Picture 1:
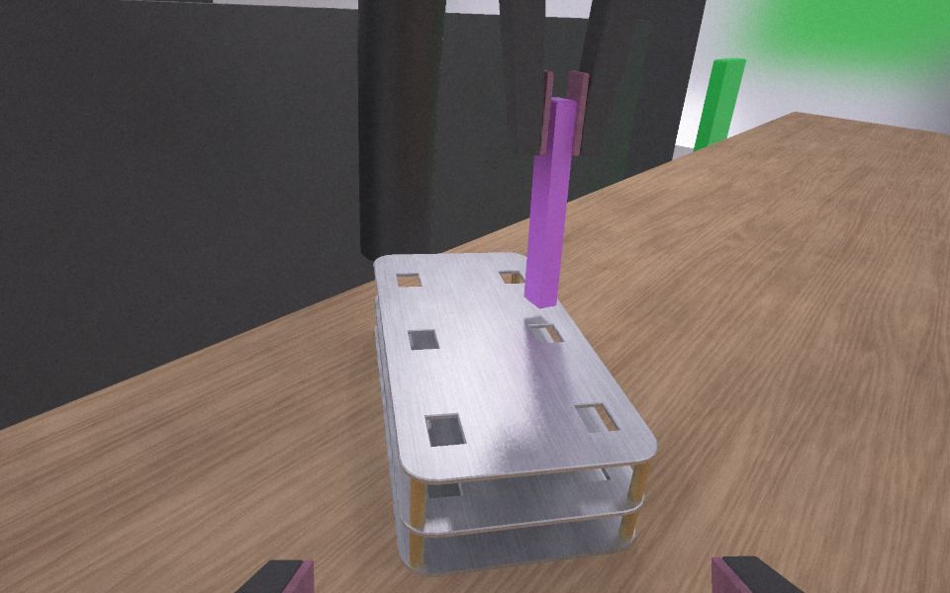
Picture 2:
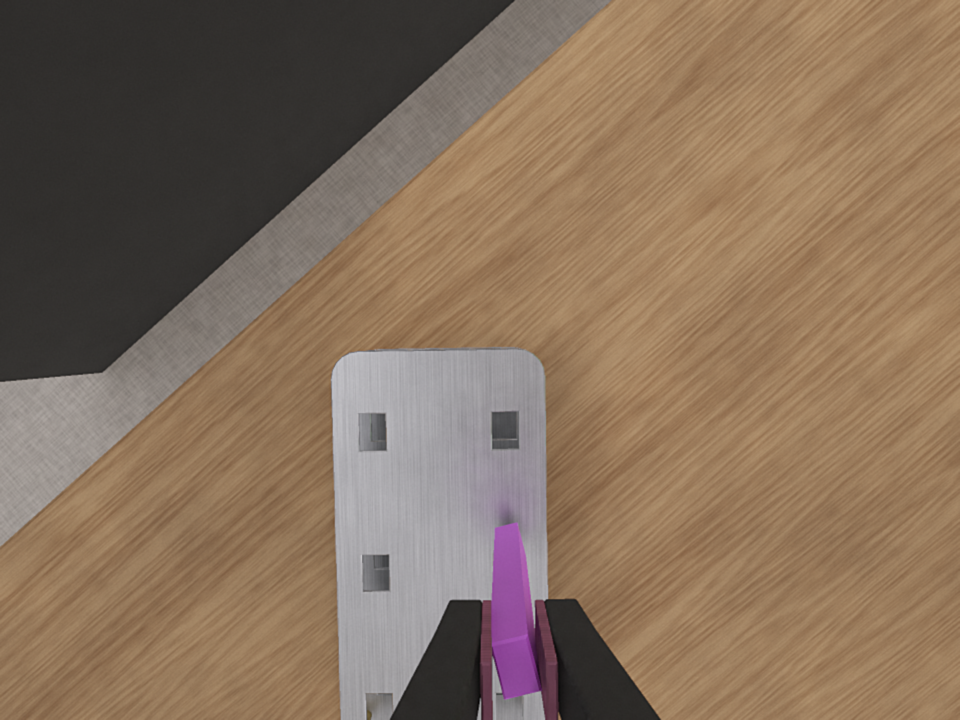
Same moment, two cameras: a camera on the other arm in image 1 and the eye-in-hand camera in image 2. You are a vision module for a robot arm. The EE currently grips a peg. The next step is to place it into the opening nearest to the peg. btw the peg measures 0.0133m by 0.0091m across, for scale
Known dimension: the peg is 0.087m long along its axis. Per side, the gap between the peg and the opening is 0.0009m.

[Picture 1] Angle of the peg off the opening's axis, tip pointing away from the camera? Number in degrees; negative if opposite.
-2
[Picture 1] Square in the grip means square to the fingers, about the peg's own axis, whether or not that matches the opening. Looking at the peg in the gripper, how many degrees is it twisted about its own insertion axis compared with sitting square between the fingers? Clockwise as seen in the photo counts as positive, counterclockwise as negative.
-14°
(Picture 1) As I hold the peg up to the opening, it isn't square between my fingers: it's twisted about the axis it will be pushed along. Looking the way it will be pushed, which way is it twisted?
Counterclockwise
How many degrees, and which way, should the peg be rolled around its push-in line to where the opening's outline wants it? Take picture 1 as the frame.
14° clockwise.
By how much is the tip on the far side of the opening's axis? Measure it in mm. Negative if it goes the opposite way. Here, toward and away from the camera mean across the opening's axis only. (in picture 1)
15
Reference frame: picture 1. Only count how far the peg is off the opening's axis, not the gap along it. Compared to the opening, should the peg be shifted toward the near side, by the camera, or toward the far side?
Toward the near side, 15 mm.
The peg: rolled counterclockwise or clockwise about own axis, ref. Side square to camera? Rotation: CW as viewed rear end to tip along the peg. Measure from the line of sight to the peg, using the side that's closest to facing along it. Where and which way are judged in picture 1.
Counterclockwise
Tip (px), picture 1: x=539, y=302
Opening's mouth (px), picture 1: x=546, y=333
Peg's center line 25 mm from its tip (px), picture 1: x=544, y=249
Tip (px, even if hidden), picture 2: x=510, y=541
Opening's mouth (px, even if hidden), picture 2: x=507, y=572
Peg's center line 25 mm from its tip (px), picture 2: x=511, y=565
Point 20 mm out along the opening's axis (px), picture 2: x=509, y=596
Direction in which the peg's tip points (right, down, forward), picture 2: [0.04, 0.00, 1.00]
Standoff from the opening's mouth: 7 mm
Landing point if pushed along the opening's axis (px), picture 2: x=509, y=534
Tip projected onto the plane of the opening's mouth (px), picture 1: x=538, y=315
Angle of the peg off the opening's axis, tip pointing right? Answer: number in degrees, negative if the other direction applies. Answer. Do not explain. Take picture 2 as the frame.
1
